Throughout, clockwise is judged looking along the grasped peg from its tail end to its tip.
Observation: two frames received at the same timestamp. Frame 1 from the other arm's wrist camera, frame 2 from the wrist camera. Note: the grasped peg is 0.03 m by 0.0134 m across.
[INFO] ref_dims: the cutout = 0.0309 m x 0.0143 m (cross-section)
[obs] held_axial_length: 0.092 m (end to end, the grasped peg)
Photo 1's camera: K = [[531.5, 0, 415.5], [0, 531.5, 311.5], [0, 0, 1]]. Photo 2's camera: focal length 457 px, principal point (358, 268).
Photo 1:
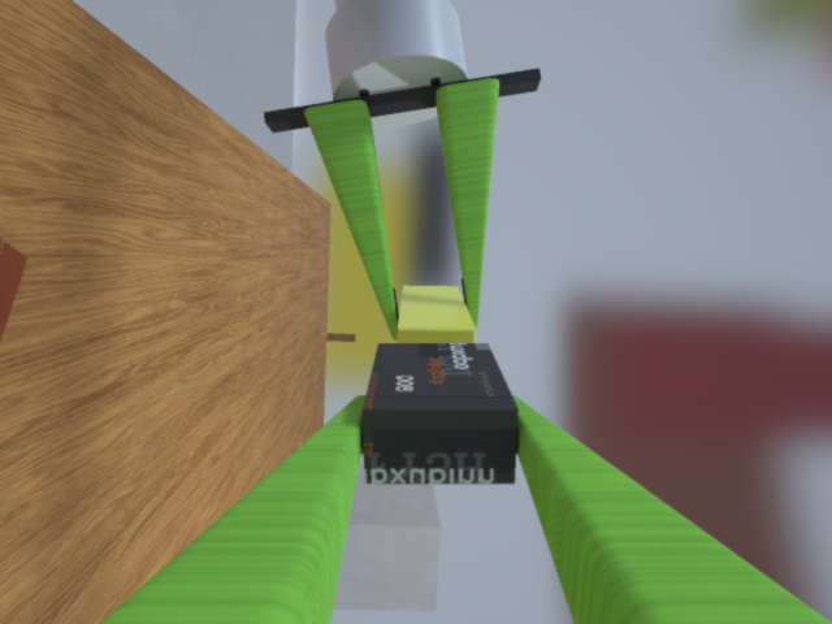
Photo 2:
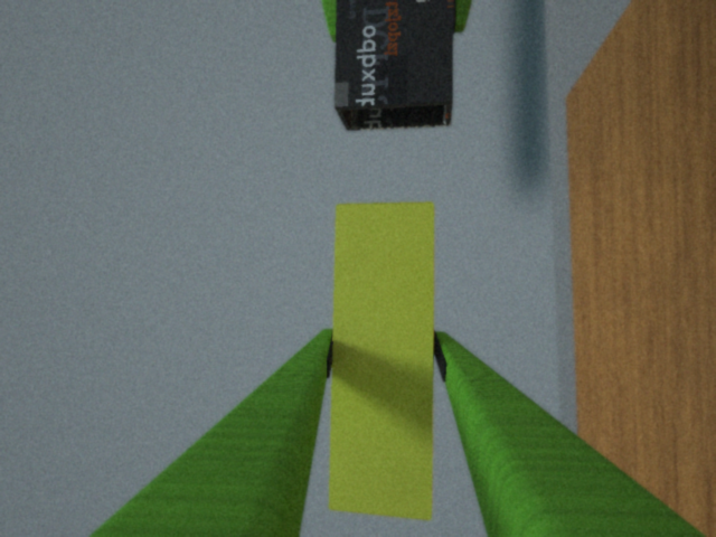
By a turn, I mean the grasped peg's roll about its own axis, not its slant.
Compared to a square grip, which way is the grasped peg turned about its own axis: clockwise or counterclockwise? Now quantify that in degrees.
9° counterclockwise
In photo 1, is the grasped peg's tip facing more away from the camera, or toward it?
toward
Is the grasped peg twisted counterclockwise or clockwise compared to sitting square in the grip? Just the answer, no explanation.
counterclockwise
